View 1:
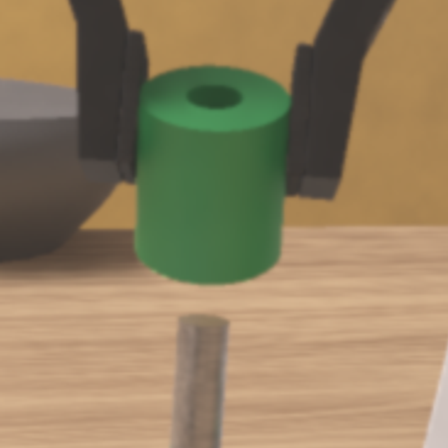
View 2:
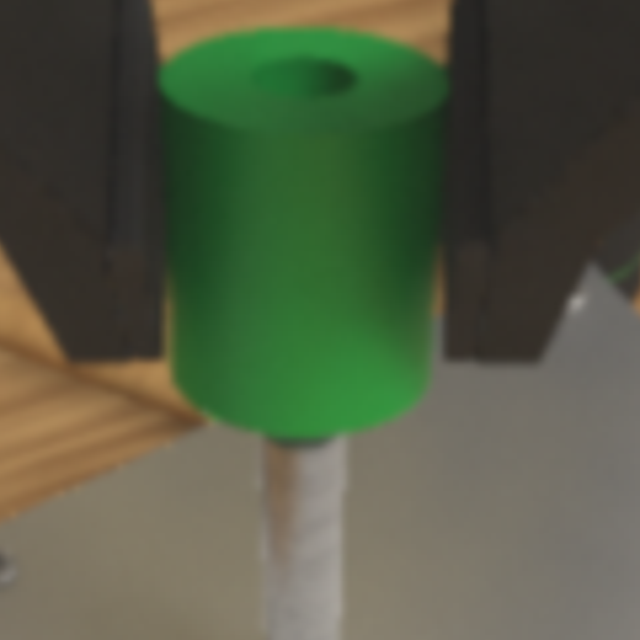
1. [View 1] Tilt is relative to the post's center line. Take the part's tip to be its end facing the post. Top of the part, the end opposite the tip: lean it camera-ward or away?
Away
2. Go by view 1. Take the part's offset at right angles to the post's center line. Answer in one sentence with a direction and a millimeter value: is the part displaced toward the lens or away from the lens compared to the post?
It is displaced 2.9 mm away from the lens.
